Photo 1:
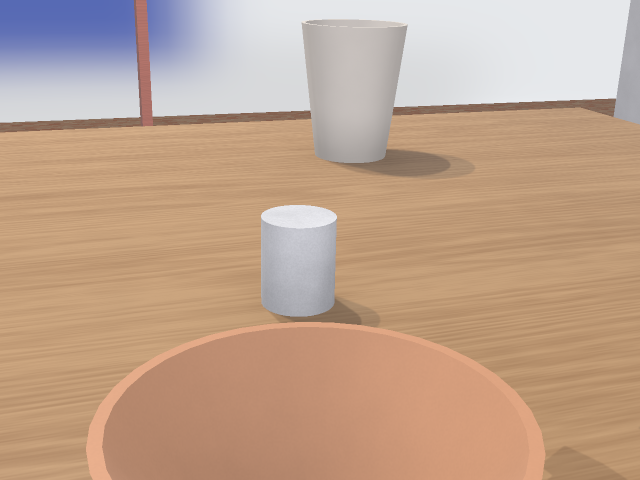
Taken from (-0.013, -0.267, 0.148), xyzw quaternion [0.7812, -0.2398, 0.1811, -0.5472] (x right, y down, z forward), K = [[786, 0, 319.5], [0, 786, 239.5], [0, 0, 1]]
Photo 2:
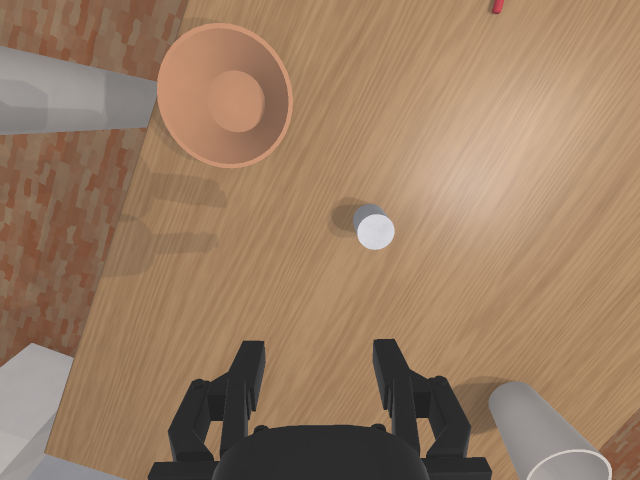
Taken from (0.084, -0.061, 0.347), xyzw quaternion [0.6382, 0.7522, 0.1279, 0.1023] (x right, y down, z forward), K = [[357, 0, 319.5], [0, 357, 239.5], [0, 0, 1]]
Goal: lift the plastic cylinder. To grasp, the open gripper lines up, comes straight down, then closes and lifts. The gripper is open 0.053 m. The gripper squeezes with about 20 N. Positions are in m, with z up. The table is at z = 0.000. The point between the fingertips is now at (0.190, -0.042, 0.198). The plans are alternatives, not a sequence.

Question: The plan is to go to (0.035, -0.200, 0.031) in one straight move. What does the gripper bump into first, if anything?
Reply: The bowl

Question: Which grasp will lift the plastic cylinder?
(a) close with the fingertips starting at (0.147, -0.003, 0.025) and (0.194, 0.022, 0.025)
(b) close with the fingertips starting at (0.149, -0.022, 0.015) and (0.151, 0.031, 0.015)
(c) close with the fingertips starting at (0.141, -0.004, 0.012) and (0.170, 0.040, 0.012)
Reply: (a)

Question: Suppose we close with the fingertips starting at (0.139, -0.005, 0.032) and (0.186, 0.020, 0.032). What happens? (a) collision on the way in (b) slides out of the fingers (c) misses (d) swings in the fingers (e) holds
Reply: e

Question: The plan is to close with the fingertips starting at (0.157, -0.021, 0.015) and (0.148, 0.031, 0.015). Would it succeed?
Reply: No

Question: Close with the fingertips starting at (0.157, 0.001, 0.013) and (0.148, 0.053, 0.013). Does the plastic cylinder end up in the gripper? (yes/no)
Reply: no

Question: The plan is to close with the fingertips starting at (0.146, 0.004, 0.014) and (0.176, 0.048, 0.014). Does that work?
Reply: No.

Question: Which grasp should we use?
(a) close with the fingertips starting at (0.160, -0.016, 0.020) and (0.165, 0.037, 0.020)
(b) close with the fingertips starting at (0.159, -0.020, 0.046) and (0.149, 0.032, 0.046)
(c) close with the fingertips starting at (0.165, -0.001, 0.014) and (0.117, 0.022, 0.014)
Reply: (a)

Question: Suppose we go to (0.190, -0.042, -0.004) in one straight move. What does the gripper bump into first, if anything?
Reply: The plastic cylinder

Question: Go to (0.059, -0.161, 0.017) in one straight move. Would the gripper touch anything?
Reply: Yes
